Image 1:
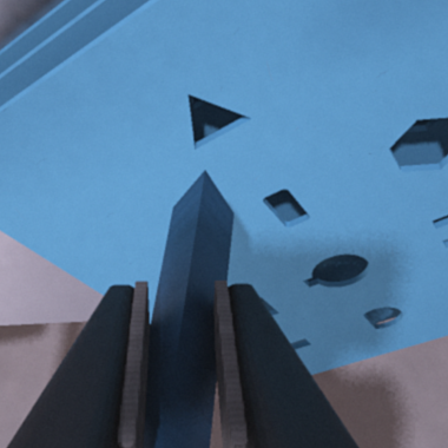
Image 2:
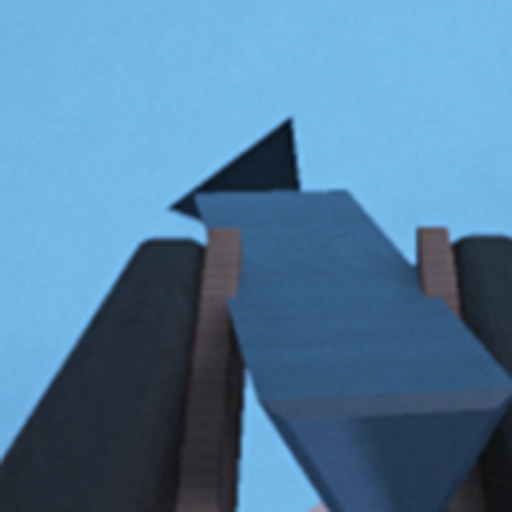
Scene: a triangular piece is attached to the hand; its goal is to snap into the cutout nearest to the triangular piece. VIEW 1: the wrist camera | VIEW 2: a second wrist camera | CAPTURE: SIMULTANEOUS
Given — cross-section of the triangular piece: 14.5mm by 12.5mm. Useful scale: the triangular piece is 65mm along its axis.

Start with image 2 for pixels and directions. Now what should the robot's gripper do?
Swing the triangular piece's rear end 8° left and 3° toward the top of the picture, pivoting on its tip. Roll it 36° counterclockwise, as seen from its rear end. Move the triangular piece 2.5 mm left. Then push it straight in.

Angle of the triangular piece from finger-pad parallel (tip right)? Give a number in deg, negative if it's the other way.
-8
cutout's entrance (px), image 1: [211, 121]
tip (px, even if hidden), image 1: [204, 194]
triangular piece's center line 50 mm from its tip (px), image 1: [175, 390]
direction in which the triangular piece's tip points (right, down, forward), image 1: [0.10, -0.80, 0.59]
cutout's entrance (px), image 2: [256, 199]
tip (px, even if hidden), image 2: [271, 233]
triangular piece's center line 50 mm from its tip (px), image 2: [350, 390]
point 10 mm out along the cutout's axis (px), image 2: [252, 211]
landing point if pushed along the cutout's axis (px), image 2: [278, 199]
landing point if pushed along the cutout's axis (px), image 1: [201, 121]

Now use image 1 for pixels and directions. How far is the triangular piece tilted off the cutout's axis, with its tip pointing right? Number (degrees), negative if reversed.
+7

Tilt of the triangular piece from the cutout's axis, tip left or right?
right
